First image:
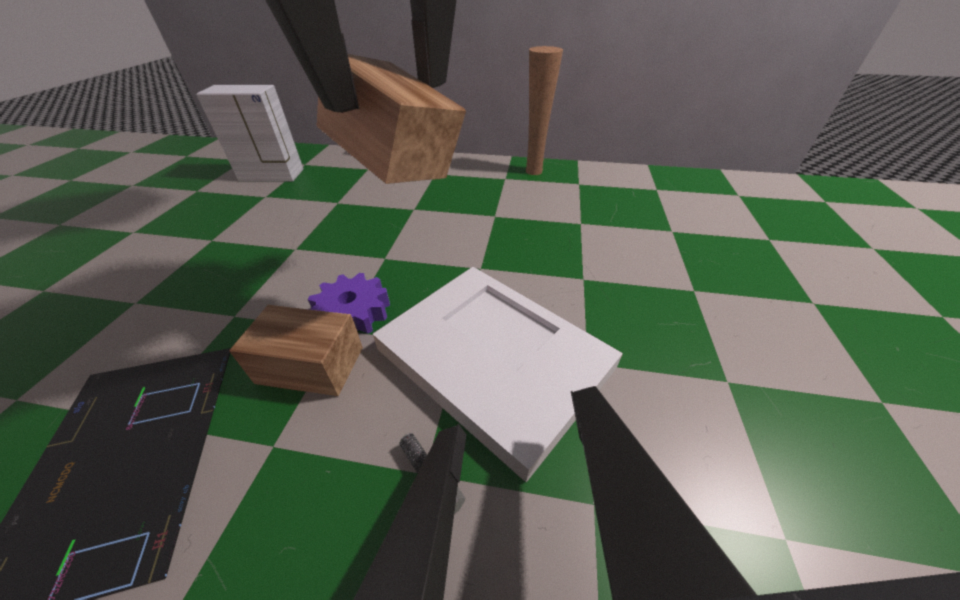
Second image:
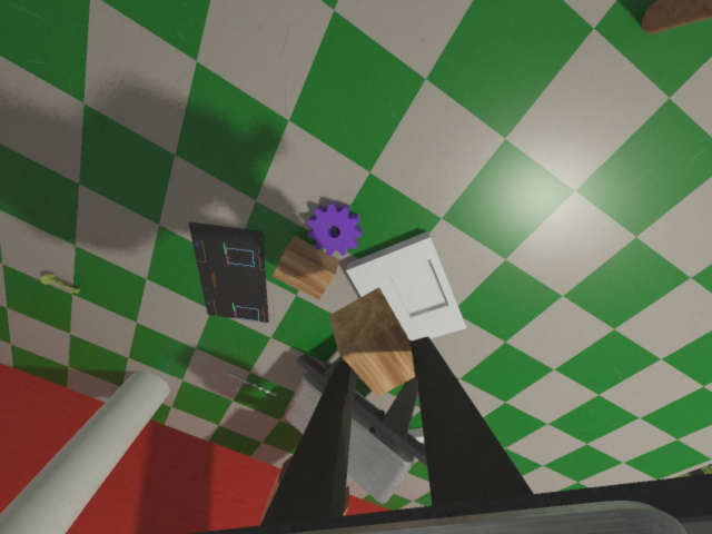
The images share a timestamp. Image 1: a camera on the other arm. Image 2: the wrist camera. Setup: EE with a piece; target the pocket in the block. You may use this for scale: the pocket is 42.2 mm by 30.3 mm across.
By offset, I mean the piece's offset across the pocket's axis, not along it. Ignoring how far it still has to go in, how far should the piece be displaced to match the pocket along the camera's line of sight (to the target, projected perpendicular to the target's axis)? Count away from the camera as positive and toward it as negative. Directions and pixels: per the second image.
+30.5 mm

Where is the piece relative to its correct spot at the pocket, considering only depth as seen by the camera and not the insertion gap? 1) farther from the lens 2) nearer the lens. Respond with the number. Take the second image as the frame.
2

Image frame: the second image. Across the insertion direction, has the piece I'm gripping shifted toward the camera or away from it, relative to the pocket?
It has shifted toward the camera.

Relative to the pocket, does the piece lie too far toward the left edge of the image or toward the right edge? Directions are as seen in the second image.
It lies too far toward the left edge.

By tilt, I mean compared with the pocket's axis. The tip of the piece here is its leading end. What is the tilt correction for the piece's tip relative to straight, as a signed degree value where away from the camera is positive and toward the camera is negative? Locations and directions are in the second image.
+7°

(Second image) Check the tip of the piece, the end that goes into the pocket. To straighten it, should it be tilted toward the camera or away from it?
Away from it

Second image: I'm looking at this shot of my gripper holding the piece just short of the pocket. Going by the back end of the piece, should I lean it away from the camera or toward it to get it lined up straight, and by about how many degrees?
Toward the camera, 7°

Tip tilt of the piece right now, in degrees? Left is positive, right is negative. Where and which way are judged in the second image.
+19°
